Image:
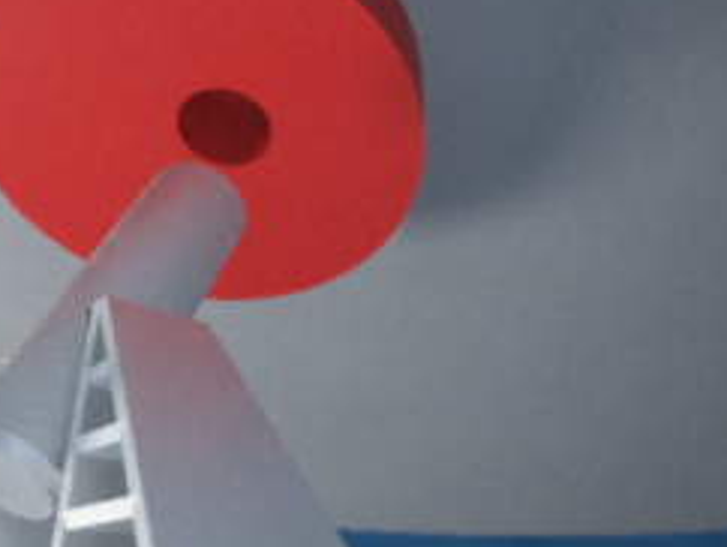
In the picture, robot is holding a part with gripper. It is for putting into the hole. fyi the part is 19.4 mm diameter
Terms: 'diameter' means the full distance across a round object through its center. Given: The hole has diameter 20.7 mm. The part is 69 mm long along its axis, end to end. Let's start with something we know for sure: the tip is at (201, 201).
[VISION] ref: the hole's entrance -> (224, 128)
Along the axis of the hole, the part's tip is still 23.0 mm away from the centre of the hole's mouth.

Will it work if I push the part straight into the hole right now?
No. Tilt the part's back end 11° right and 7° away from the camera, pivoting on its tip. Then guide it straight in.

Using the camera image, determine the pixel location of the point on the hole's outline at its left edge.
(177, 114)

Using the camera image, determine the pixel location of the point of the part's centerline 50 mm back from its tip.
(71, 387)

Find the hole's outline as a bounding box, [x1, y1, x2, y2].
[176, 88, 272, 166]

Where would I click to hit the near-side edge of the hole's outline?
(235, 91)

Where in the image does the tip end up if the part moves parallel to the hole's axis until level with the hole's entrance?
(223, 127)

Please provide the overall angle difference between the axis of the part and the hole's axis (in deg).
13°
